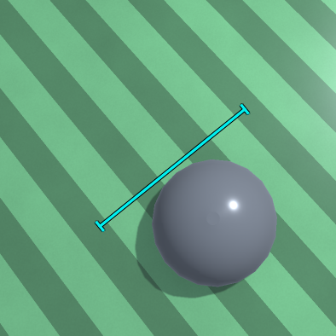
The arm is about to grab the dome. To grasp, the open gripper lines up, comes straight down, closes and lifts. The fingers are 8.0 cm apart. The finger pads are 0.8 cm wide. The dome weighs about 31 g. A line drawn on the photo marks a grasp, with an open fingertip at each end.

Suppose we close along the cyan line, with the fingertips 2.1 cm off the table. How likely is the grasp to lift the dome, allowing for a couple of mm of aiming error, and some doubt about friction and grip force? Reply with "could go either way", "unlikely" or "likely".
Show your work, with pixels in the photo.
Open fingertips: (99, 226) and (244, 109)
Way in: clear.
Between the pads: nothing. They close 0.5 cm to the side of it.
Answer: unlikely
